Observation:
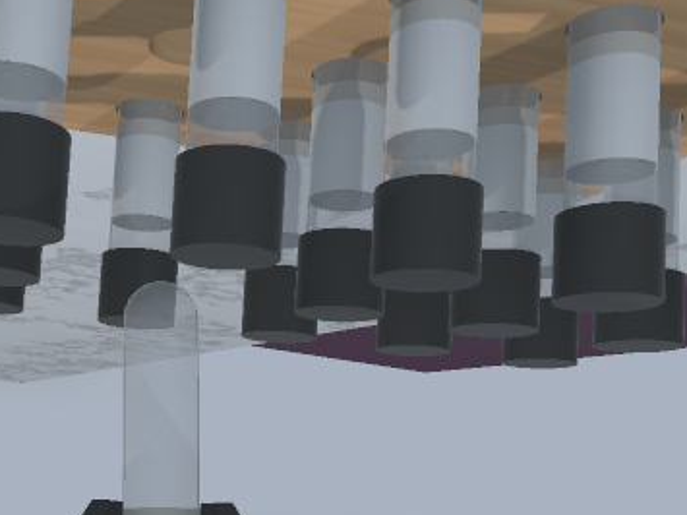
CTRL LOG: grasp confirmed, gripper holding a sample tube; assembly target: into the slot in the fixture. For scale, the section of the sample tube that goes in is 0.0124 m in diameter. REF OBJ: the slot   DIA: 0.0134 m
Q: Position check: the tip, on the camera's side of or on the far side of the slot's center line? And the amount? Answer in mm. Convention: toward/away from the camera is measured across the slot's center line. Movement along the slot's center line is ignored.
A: 2.8 mm to the far side

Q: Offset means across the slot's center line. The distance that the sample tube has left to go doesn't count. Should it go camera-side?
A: Yes.

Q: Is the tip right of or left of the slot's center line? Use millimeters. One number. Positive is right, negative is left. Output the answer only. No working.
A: -2.0

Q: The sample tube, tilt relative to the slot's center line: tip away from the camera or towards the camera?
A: away

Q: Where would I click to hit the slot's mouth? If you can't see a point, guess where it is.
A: (188, 48)

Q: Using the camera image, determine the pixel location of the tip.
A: (160, 283)

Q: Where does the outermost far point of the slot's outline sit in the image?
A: (186, 65)

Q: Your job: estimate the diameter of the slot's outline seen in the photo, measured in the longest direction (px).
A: 80

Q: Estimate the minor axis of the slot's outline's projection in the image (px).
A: 36

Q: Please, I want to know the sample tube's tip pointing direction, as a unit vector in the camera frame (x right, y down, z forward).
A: [0.00, -0.99, 0.13]

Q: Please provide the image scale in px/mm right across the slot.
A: 6.0

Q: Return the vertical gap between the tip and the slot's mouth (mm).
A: 39.5

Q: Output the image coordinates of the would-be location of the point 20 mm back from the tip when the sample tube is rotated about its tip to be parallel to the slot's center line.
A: (153, 402)

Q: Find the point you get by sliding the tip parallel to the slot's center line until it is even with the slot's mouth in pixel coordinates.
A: (175, 54)

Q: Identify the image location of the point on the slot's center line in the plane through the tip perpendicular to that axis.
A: (173, 280)

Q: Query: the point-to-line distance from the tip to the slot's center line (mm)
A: 3.4

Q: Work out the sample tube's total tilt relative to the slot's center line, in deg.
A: 5
